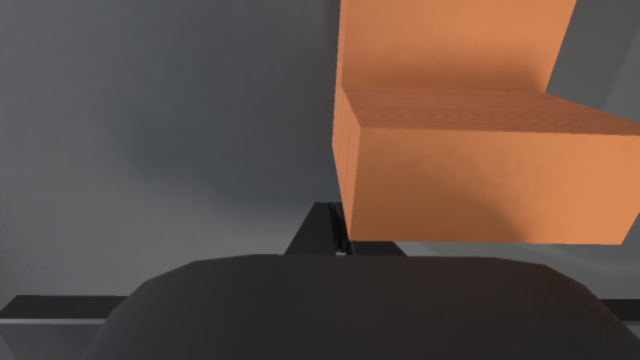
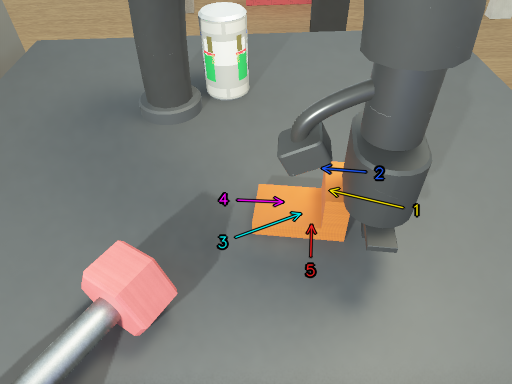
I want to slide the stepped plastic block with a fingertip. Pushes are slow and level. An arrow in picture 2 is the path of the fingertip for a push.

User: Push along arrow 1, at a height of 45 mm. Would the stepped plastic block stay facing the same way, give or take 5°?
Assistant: Yes
